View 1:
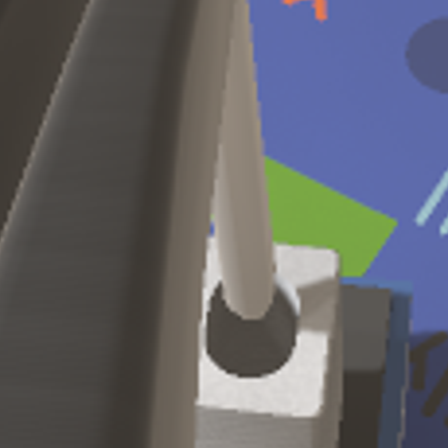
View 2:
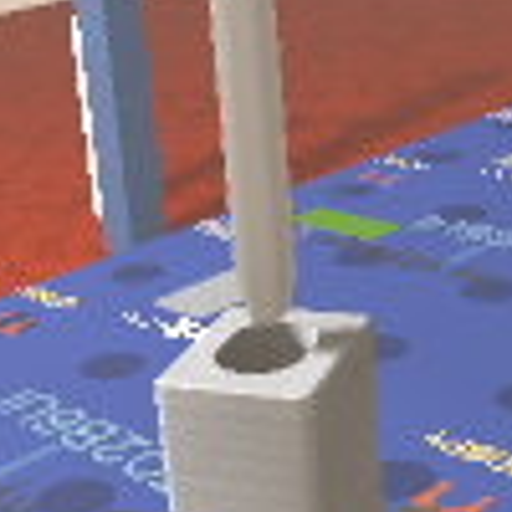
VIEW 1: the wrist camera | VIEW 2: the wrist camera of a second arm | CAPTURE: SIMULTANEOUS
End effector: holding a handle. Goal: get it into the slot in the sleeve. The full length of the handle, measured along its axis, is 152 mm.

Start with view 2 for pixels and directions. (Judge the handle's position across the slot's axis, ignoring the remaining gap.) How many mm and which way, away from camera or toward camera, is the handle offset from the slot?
1 mm away from the camera.
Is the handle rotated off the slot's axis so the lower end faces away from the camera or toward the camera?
toward
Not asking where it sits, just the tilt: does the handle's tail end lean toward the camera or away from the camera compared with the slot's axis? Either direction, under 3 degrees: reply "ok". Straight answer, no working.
away
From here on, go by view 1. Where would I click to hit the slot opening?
[252, 322]
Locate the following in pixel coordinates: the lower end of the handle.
[253, 299]
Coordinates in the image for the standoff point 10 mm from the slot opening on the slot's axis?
[247, 283]
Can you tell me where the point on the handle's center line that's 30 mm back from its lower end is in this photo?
[232, 140]
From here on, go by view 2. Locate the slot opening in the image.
[266, 346]
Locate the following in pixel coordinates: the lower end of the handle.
[270, 317]
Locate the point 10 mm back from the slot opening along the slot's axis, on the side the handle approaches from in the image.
[258, 259]
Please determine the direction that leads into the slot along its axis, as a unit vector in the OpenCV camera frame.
[0.10, 0.94, 0.33]
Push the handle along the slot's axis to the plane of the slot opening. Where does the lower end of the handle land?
[272, 340]
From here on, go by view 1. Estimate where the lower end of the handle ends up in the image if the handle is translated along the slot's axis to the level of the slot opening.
[254, 310]
